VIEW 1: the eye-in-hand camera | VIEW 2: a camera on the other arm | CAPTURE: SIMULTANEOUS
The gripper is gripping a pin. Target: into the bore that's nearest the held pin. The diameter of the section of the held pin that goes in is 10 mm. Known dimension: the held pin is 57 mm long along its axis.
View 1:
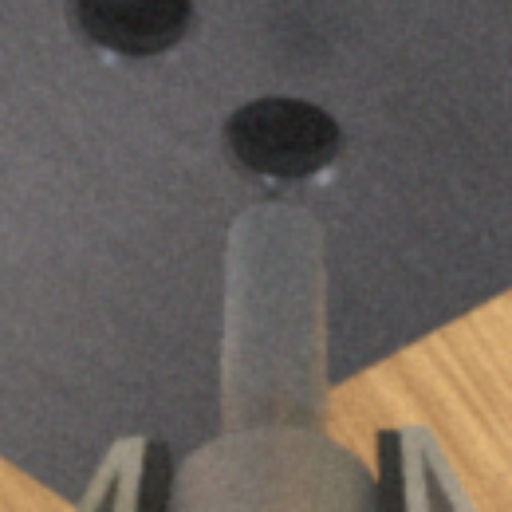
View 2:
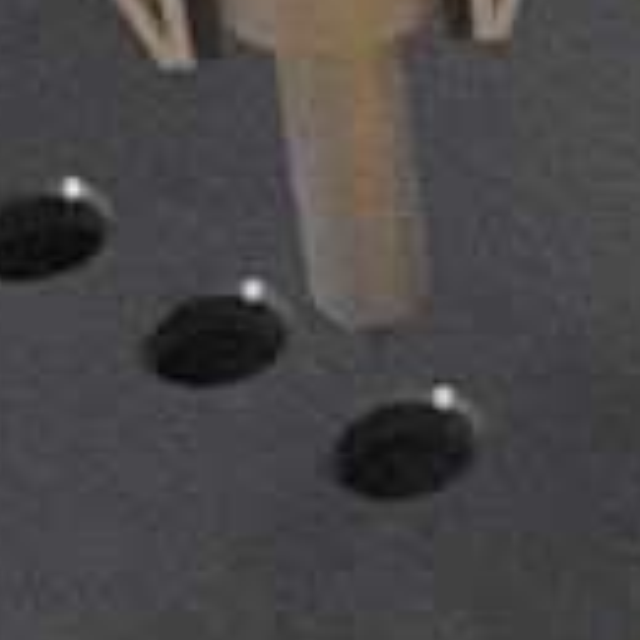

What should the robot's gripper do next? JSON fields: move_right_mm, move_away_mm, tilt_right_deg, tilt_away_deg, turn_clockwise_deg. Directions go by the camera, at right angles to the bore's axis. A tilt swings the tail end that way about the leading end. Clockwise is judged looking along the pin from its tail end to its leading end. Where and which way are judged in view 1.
{"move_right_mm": 0.4, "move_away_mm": 2.2, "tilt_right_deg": -4, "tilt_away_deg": 3, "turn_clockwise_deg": 0}
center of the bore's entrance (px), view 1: (284, 145)
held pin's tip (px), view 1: (275, 195)
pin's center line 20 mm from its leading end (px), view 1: (274, 348)
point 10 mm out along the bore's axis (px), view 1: (277, 213)
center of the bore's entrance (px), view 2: (402, 442)
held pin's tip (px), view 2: (379, 344)
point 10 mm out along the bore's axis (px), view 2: (381, 357)
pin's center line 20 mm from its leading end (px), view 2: (351, 152)
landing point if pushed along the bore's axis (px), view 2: (399, 426)
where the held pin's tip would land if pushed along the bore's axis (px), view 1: (281, 131)
